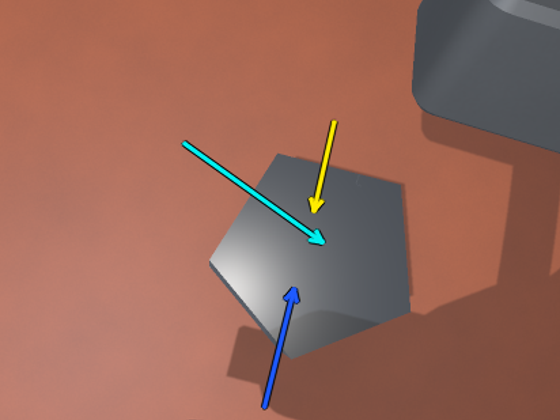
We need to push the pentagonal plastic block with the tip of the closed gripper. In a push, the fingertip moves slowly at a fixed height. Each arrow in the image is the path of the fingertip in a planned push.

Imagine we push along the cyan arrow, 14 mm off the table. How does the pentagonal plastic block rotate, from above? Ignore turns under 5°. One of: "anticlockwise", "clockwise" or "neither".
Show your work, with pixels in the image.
The push goes from [184, 143] to [322, 241].
In the image, it goes mostly right.
The center of mass is at [308, 257].
The push's line passes above the center of mass.
Pushing right, above the center of mass, turns it clockwise.
Answer: clockwise
